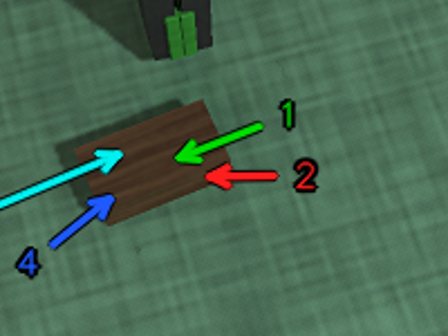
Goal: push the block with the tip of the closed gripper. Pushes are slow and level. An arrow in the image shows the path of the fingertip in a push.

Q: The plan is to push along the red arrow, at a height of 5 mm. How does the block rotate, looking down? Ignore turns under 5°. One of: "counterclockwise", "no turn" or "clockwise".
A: no turn
